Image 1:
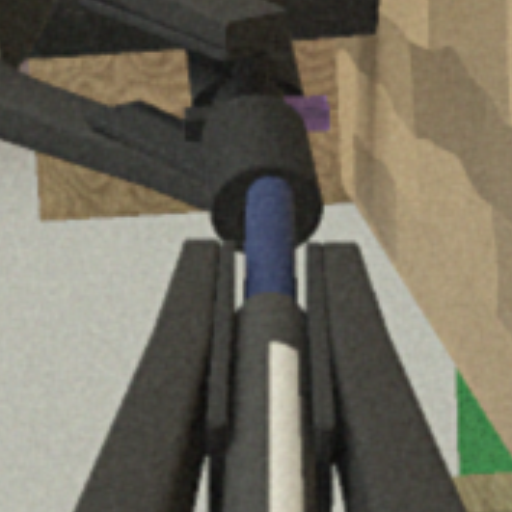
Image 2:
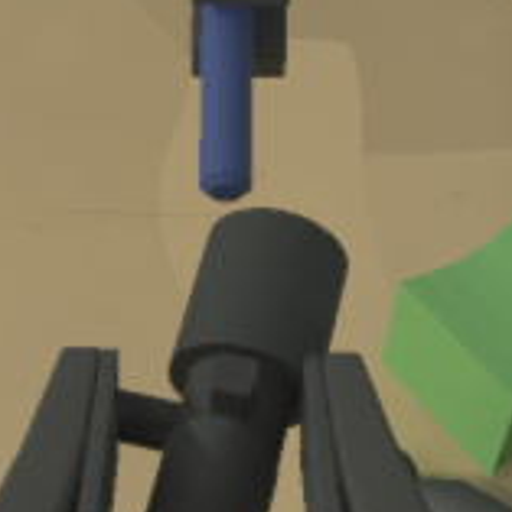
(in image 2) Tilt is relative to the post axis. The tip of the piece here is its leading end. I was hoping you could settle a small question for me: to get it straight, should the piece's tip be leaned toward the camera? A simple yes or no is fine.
Yes

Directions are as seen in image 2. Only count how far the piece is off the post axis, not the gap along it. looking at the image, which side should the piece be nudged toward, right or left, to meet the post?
left

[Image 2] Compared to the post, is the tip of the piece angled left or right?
Right.

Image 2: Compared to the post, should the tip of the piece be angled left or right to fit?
Left.

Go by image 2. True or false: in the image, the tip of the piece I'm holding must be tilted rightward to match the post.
False
